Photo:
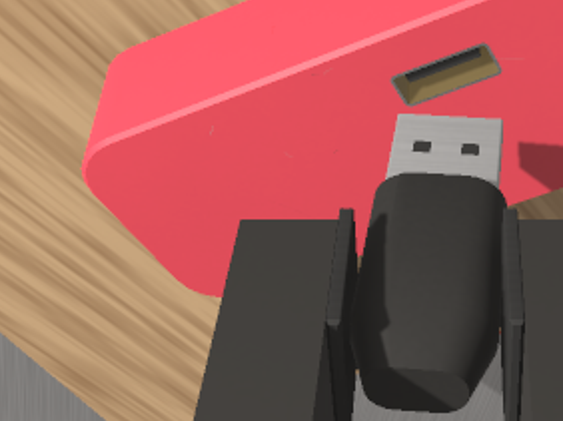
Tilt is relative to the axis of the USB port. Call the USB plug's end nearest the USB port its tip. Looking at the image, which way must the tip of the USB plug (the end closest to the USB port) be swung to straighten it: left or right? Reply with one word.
left

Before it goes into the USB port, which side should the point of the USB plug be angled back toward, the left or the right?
It should be angled back toward the left.

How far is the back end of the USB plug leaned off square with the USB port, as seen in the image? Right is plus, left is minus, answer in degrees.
-8°

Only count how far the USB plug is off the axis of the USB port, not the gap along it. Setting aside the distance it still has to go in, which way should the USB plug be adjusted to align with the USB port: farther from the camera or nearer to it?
Farther

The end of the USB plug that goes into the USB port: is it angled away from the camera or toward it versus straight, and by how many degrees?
Away from the camera, 3°

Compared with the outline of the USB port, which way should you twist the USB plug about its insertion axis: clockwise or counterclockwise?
Twist it counterclockwise.

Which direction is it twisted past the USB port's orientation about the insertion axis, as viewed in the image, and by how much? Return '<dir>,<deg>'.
clockwise,24

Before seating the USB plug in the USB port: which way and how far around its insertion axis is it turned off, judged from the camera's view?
clockwise 24°
